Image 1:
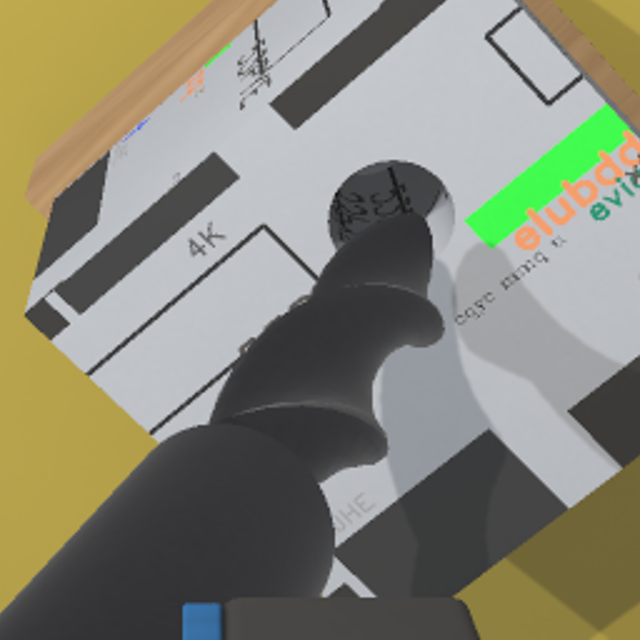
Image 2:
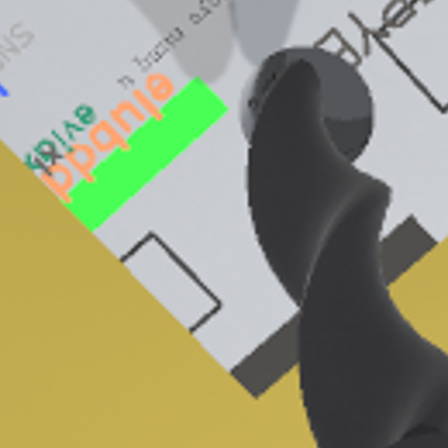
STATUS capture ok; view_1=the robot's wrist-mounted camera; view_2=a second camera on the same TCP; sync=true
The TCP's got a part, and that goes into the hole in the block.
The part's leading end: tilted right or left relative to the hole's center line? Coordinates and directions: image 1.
Right
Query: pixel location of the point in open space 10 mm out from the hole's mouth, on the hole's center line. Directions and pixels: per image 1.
(404,262)
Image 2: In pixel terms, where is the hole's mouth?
(306,113)
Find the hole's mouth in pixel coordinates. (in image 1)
(391,219)
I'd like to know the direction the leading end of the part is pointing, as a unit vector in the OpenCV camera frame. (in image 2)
[-0.28, -0.48, 0.83]
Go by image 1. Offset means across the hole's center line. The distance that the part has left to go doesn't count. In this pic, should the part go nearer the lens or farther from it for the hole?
Nearer
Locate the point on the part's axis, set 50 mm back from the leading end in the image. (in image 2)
(391,402)
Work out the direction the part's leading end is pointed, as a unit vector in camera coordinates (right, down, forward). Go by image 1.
[0.28, -0.06, 0.96]
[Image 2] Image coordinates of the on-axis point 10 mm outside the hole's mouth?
(290,135)
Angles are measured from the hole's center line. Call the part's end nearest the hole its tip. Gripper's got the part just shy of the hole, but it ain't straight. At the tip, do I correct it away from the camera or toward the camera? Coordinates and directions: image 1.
Toward
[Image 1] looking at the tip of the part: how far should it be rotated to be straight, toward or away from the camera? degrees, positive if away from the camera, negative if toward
-17°
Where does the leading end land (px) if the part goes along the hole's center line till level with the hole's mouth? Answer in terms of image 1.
(391,232)
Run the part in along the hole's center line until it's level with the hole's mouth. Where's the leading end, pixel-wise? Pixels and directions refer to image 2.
(306,99)
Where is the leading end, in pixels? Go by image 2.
(291,118)
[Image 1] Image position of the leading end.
(403,271)
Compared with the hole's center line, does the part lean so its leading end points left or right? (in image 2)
Left
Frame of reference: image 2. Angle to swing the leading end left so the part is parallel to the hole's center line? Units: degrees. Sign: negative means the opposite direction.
-16
